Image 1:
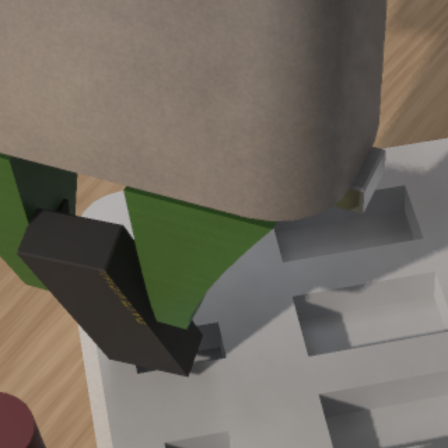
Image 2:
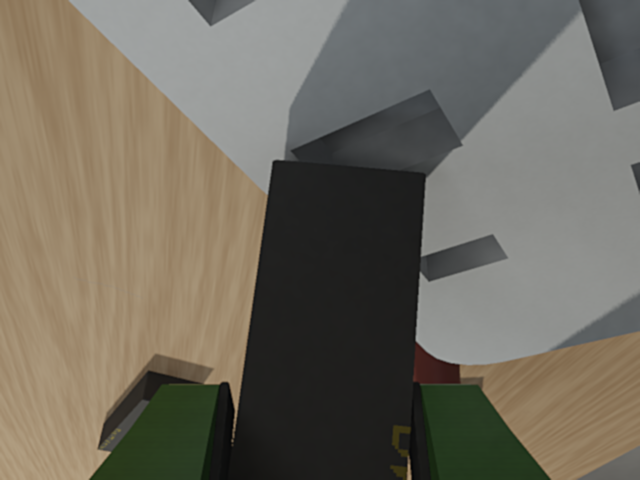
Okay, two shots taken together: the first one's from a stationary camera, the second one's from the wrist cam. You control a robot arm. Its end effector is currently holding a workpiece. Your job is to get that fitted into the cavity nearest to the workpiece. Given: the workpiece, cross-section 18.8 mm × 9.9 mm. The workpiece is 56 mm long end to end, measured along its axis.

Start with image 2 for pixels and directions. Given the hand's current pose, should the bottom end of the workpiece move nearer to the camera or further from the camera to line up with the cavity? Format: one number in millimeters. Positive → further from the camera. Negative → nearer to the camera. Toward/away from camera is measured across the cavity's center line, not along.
-3
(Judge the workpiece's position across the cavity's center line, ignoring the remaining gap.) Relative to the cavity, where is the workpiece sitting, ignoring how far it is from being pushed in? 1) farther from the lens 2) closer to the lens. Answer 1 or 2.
1
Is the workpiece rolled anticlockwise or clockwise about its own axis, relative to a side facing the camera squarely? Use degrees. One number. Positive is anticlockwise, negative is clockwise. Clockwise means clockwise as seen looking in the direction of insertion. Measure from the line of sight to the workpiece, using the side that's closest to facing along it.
+1.1
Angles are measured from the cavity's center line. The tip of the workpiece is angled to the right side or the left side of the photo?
It is angled to the right side.
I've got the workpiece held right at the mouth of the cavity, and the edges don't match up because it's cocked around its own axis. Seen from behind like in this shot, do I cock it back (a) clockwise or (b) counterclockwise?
b
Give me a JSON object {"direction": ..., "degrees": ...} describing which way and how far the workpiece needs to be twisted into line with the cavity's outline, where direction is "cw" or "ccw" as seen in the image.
{"direction": "ccw", "degrees": 31.6}
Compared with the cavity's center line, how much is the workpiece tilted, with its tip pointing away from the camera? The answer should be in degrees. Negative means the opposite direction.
-19.7
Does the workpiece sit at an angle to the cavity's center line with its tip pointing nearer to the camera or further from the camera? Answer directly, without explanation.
Nearer
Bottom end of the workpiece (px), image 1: (156, 347)
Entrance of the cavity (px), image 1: (178, 347)
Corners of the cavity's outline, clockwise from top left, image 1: (130, 337), (218, 322), (226, 358), (137, 373)
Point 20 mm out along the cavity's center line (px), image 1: (170, 286)
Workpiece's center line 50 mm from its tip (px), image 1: (79, 250)
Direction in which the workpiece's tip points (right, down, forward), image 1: [0.19, 0.44, 0.88]
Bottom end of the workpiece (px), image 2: (348, 180)
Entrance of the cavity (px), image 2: (375, 148)
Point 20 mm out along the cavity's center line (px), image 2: (382, 279)
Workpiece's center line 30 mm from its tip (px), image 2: (324, 419)
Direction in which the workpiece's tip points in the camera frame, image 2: [0.11, -0.95, 0.29]
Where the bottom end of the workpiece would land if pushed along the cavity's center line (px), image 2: (348, 166)
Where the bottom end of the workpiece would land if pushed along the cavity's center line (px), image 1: (157, 355)
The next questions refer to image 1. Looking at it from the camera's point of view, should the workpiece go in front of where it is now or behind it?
behind
